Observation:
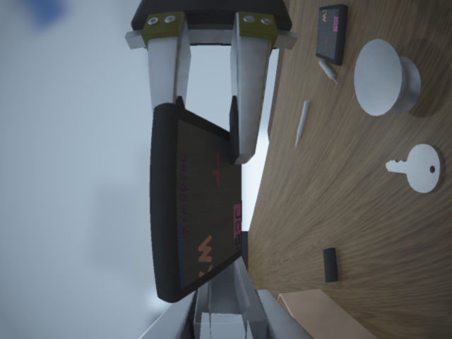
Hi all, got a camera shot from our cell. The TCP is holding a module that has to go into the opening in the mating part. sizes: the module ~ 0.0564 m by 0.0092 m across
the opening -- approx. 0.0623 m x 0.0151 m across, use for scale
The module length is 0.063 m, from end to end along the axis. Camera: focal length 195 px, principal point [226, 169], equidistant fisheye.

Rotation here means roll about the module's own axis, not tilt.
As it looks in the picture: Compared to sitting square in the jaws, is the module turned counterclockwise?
No
